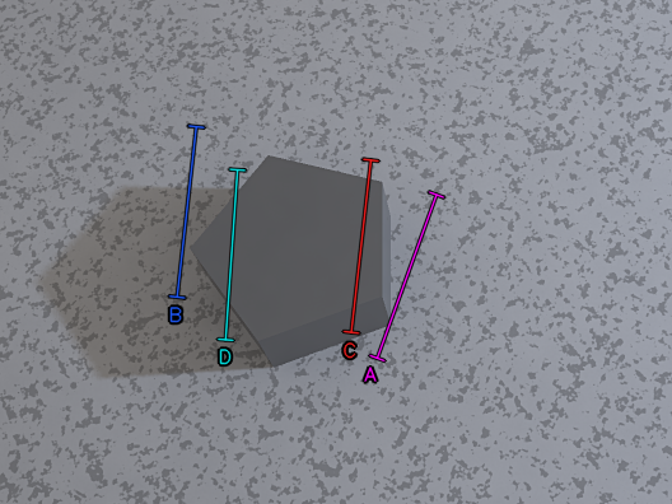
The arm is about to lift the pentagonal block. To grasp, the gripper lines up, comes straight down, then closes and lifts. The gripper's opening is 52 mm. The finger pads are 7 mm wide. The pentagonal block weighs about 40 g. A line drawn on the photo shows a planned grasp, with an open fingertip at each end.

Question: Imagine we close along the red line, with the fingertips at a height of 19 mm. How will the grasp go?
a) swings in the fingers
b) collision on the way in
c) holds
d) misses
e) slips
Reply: c
